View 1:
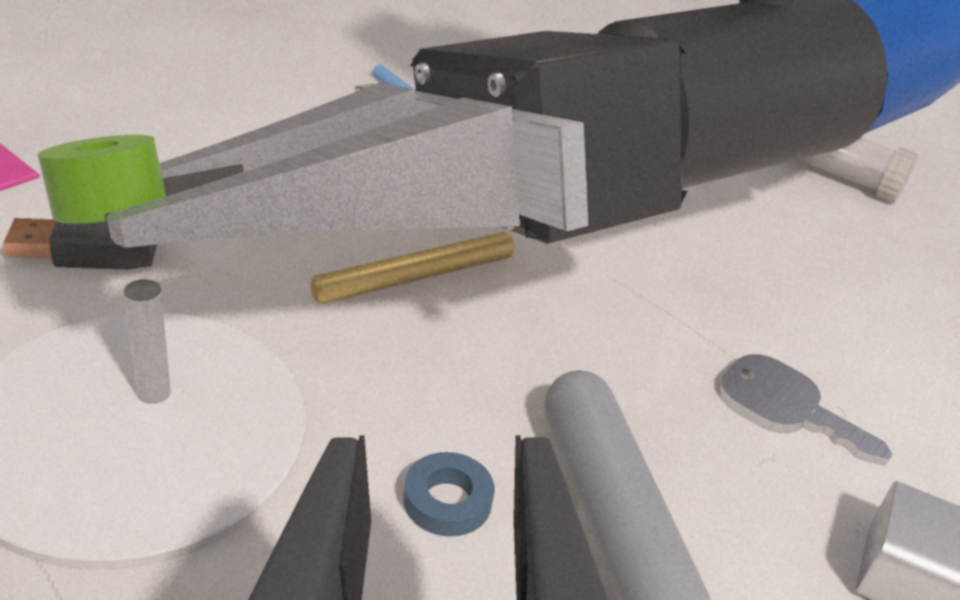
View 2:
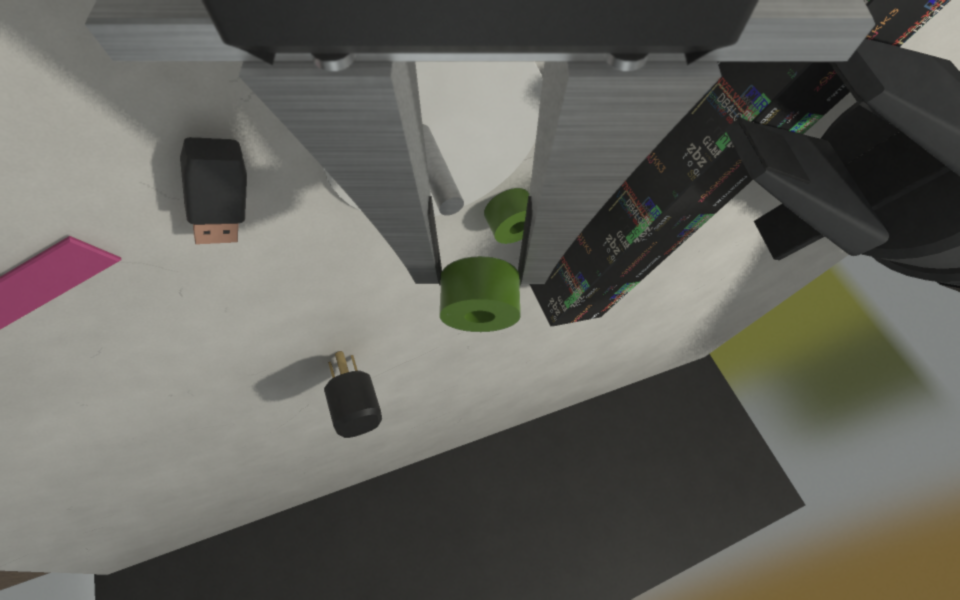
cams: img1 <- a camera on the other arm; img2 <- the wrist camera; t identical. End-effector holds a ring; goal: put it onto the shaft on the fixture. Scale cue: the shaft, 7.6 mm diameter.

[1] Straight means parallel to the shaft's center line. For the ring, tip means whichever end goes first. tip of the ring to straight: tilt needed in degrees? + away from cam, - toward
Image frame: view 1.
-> +21°
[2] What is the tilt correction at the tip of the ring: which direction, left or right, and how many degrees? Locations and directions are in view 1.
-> Left, 5°
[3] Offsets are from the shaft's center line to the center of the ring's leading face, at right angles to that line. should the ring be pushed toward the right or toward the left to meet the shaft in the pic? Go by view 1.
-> toward the right
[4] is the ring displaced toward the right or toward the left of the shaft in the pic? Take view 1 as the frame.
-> toward the left
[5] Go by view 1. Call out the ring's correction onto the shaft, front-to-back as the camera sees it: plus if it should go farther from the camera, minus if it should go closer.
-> +1.0 mm
